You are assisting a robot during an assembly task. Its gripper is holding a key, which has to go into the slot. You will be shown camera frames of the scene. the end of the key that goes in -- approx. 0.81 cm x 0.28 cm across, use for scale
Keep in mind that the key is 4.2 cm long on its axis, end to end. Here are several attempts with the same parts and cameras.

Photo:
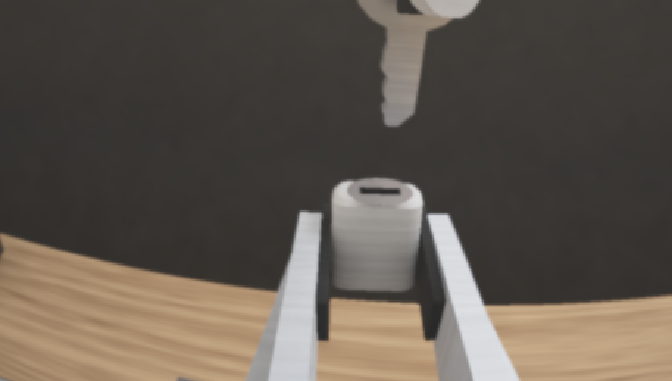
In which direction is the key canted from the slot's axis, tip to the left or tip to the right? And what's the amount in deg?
4.4° left
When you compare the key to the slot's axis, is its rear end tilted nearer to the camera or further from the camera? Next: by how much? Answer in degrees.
8.4° nearer

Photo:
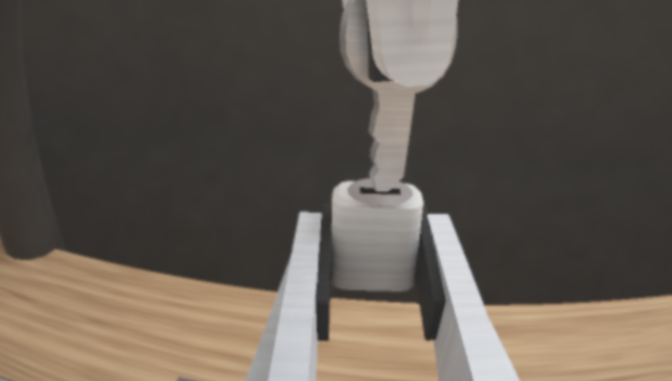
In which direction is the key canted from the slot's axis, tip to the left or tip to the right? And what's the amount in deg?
3.8° left
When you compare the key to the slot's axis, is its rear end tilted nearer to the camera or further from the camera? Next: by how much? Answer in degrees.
2.8° further
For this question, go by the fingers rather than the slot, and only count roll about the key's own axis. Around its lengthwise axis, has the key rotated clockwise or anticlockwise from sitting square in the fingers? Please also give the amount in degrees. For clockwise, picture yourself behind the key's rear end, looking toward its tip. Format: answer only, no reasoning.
0.1° clockwise

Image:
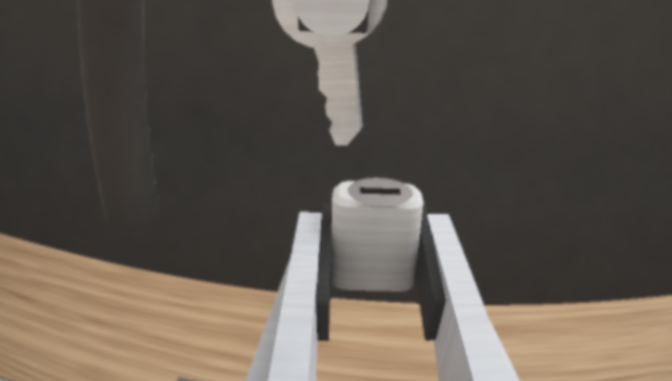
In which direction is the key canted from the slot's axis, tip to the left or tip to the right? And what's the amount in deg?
7.3° right
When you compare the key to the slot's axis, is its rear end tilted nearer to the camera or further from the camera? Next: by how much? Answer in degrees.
0.8° further

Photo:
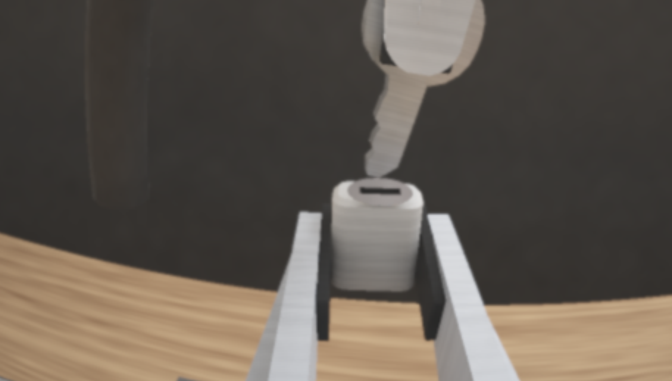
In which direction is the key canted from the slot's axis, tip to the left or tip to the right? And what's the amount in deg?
15.2° left
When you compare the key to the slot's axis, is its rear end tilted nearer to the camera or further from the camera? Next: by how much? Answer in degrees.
1.0° further
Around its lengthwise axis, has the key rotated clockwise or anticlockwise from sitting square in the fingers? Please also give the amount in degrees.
10.1° anticlockwise

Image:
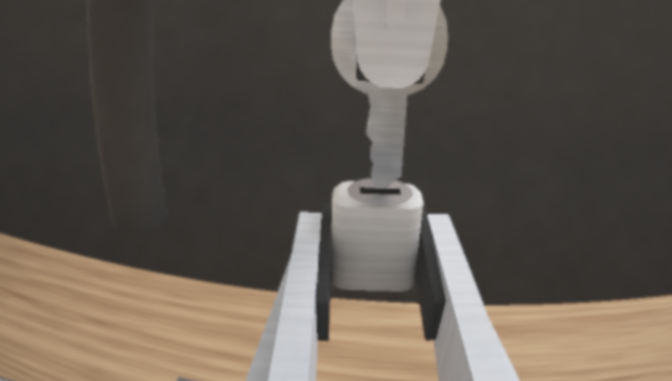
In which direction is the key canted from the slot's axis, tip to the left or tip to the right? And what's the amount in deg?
0.0°
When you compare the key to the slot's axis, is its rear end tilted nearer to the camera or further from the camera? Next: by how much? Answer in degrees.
0.0°
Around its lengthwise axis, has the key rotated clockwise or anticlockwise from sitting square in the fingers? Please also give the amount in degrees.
0.0°

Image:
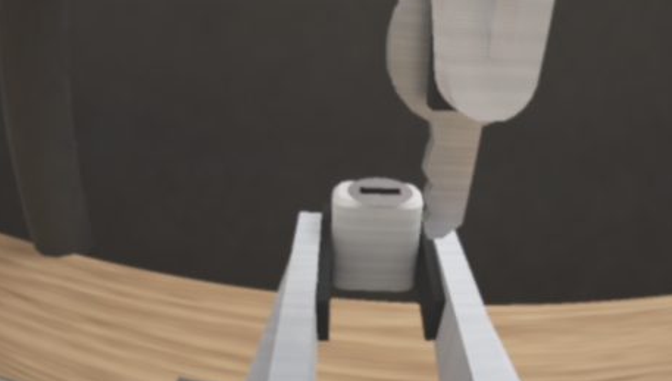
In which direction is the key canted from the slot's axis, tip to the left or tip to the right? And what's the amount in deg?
3.5° left
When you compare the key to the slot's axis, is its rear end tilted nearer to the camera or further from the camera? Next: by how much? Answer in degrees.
2.4° nearer
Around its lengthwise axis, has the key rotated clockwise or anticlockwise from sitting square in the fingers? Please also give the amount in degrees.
6.8° clockwise

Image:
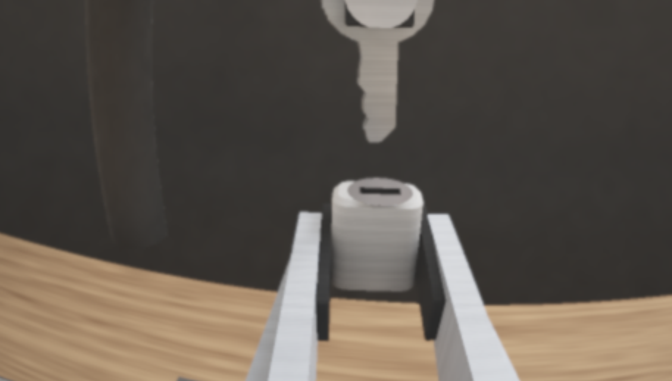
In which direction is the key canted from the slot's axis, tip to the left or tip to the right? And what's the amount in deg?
1.5° right
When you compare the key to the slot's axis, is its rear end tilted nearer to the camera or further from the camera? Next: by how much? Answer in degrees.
3.2° further

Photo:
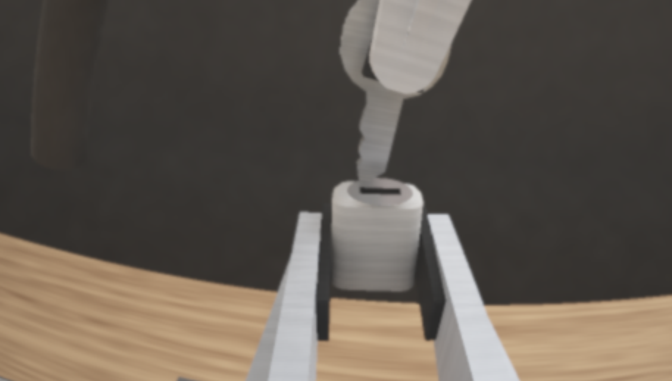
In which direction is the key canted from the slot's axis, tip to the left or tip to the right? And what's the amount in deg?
9.7° left
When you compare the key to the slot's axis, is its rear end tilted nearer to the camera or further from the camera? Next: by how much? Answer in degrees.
1.4° nearer
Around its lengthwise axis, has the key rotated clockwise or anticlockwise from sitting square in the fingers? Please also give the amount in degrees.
2.1° clockwise
